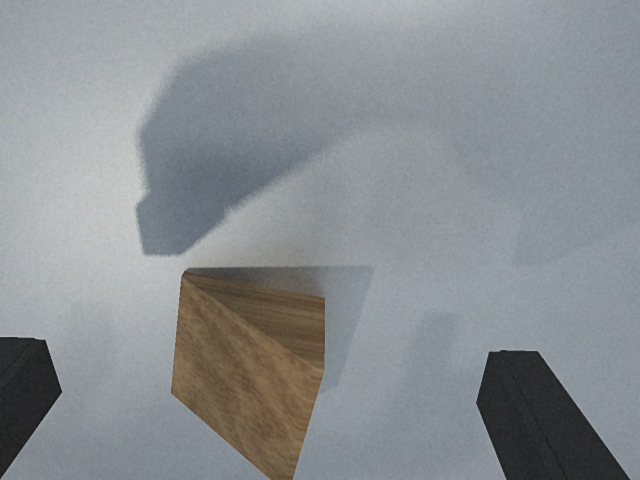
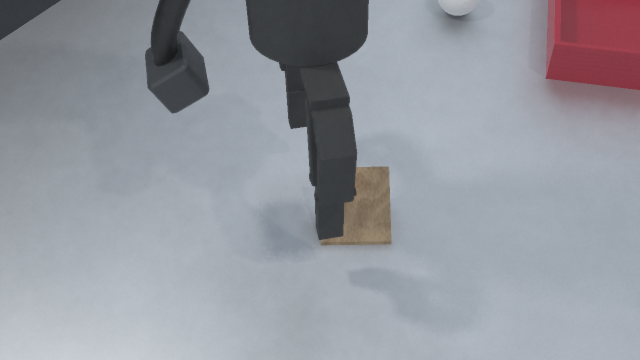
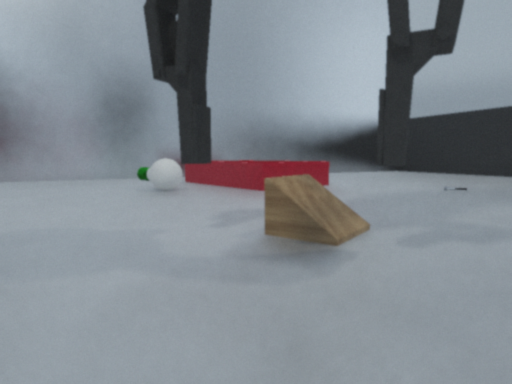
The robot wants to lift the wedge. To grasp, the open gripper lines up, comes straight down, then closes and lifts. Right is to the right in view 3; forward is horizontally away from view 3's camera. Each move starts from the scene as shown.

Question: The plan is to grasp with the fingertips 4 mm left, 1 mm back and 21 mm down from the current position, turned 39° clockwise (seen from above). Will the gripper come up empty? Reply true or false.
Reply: true

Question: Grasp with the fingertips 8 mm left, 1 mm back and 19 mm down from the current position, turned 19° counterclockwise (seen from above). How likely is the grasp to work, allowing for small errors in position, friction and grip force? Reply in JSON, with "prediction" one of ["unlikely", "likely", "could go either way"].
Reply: {"prediction": "unlikely"}

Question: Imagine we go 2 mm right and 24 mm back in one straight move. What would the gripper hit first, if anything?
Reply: Nothing
